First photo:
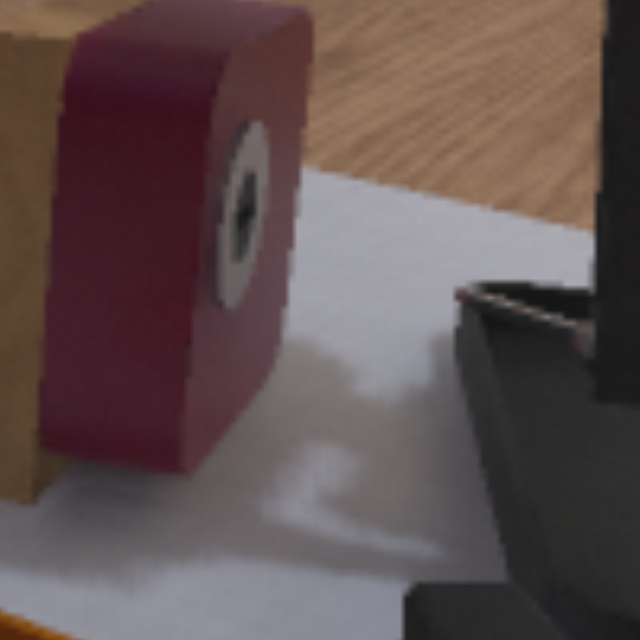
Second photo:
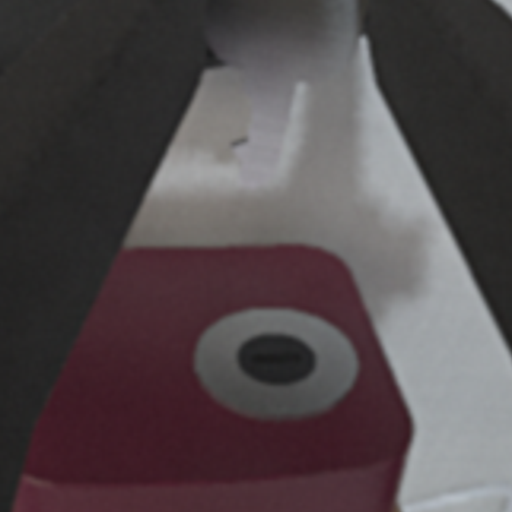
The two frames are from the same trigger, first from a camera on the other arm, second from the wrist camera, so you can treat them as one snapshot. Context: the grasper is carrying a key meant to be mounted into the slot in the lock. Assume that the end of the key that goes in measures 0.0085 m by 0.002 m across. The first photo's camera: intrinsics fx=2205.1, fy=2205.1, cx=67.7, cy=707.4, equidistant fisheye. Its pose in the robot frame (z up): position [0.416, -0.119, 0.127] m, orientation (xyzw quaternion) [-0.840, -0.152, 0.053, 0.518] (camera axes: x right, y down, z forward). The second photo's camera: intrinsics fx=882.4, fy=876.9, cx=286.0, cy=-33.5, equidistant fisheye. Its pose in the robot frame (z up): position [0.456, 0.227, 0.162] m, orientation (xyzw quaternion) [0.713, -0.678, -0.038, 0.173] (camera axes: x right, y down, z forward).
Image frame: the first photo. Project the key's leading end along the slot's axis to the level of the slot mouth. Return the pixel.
(248, 257)
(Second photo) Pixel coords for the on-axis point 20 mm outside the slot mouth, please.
(285, 272)
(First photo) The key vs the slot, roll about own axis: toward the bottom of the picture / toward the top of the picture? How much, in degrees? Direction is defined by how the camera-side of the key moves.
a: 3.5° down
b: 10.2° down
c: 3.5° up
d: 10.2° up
d
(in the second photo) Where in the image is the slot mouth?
(276, 358)
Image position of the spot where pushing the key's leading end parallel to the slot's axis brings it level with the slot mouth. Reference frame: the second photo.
(237, 331)
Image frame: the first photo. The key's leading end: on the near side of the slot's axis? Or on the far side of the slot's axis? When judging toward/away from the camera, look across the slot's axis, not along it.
far side
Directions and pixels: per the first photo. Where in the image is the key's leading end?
(457, 292)
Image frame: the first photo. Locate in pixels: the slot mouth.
(244, 215)
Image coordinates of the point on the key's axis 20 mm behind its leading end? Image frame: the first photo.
(580, 333)
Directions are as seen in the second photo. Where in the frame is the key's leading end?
(247, 185)
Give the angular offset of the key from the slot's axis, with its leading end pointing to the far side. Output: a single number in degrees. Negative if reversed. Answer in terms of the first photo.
7.0
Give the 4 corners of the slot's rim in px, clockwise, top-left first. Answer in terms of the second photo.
(250, 355), (300, 352), (302, 361), (252, 364)
